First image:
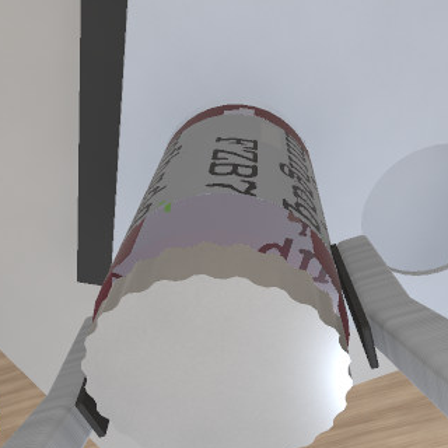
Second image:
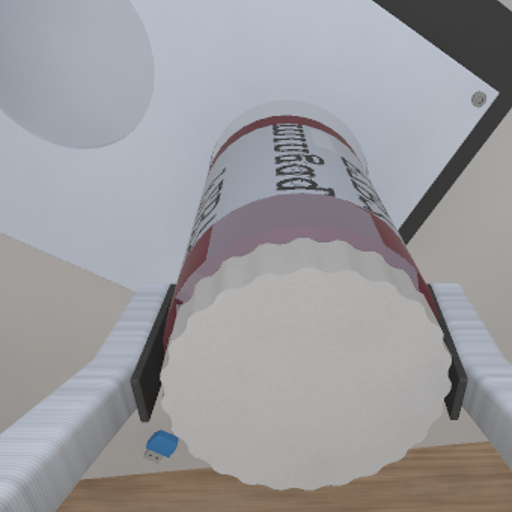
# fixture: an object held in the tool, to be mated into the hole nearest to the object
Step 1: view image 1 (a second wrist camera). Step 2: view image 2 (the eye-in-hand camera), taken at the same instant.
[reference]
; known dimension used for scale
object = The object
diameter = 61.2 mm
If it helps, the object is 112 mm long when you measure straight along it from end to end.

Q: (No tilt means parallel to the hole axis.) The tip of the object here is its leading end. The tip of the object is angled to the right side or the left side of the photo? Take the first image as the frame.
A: It is angled to the right side.

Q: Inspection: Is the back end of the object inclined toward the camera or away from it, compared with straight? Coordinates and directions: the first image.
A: The back end is inclined 2° away from the camera.

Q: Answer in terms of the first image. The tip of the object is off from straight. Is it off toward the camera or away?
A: toward

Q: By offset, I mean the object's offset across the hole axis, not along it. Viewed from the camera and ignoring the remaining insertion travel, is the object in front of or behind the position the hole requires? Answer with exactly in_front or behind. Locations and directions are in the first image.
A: in_front
